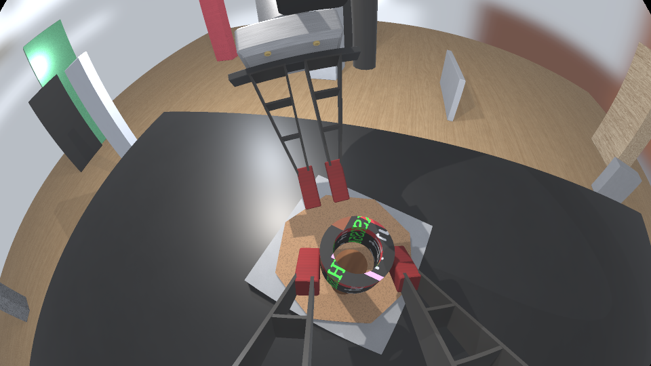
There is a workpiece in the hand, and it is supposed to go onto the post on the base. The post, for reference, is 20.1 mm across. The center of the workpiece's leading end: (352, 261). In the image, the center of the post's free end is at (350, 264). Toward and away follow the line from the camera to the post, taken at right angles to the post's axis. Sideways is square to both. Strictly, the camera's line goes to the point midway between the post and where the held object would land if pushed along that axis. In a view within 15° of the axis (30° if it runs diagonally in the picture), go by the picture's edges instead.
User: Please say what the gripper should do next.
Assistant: It's lined up and straight, so push it straight on.
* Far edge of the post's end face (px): (356, 250)
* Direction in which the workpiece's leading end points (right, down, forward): [-0.01, 0.56, 0.83]
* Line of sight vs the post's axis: 16.8 degrees
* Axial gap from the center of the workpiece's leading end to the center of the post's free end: 11 mm
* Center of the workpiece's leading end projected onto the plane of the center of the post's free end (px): (350, 266)
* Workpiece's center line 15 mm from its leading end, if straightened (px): (356, 253)
